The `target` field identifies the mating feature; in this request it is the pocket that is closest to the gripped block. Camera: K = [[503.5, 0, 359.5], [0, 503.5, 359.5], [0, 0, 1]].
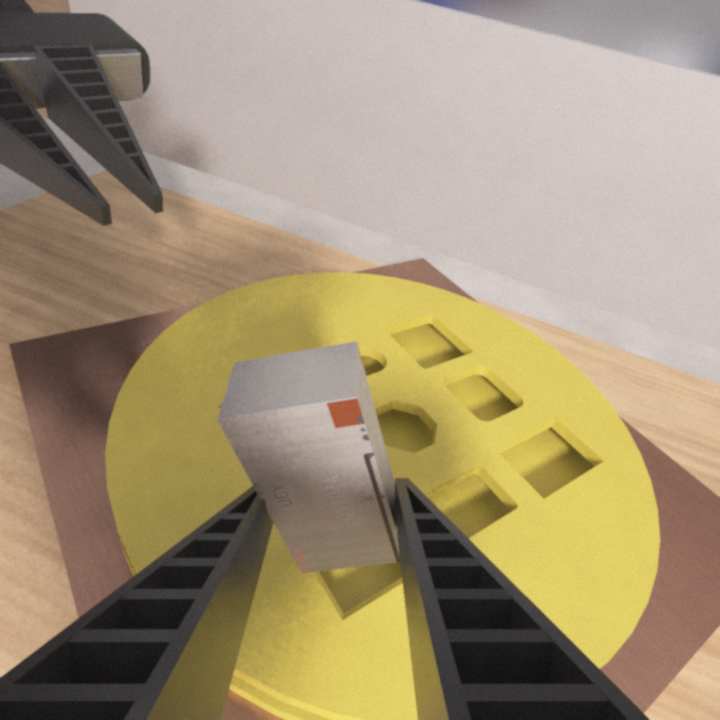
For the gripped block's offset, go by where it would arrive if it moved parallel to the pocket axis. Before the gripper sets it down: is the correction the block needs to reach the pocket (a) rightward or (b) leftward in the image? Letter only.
a
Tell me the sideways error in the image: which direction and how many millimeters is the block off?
Left, 5.8 mm
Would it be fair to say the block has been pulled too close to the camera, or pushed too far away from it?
pulled
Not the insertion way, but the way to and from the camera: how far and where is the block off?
7.1 mm too close to the camera
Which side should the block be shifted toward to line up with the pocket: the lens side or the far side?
the far side
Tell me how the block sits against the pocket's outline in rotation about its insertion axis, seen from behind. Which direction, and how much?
Clockwise, 33 degrees
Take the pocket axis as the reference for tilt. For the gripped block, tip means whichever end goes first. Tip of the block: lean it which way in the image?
Left
